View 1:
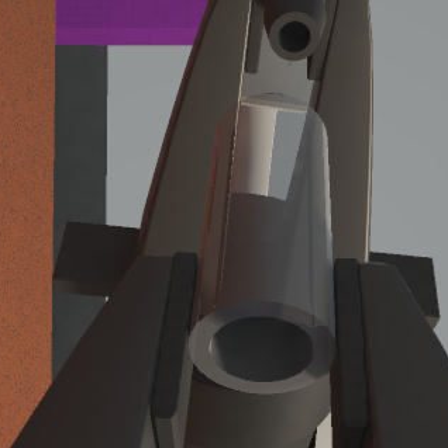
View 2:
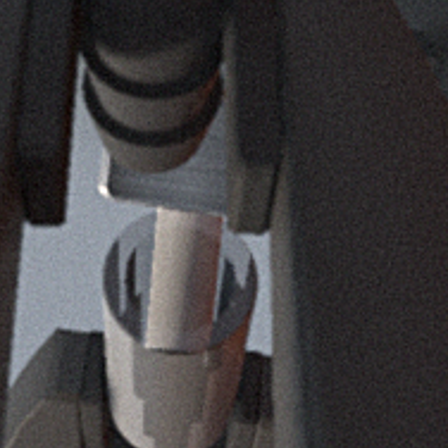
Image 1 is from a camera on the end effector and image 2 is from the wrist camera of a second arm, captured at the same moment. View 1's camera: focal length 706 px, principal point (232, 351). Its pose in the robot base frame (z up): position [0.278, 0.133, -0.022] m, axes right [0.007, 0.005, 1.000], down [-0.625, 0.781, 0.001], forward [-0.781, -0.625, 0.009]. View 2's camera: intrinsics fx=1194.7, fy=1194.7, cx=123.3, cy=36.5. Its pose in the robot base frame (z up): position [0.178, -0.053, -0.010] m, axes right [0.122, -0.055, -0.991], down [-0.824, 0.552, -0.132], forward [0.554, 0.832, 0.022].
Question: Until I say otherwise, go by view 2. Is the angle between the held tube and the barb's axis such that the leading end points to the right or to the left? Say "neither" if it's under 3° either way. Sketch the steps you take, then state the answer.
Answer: Leading end at (180, 277)
30 mm back along its center line: (172, 379)
If it were straight, that would be at (172, 379)
The difference has a component of 0.0 px to the right
At about 8.68 px/mm, that's 0.0 / 8.68 = 0.0 mm
Its tail end leans asin(0.0 / 30) = 0° that way
Answer: neither
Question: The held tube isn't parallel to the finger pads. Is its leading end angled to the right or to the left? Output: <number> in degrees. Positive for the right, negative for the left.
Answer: 0
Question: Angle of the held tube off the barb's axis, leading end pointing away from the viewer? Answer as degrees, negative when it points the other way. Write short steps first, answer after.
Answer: Leading end at (180, 277)
30 mm back along its center line: (172, 379)
If it were straight, that would be at (172, 379)
The difference has a component of 0.0 px toward the viewer
At about 8.57 px/mm, that's 0.0 / 8.57 = 0.0 mm
Its tail end leans asin(0.0 / 30) = 0° that way
Answer: 0
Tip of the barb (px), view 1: (294, 37)
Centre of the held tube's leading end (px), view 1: (270, 142)
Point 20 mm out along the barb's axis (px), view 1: (293, 109)
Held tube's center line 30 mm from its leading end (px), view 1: (263, 311)
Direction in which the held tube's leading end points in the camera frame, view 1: [0.06, -0.78, 0.62]
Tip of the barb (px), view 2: (151, 127)
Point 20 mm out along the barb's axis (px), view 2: (149, 238)
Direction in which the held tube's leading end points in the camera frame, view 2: [-0.01, -0.56, -0.83]
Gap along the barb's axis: 28.1 mm
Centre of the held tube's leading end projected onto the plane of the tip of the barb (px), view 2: (191, 131)
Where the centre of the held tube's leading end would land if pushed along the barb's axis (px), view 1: (275, 36)
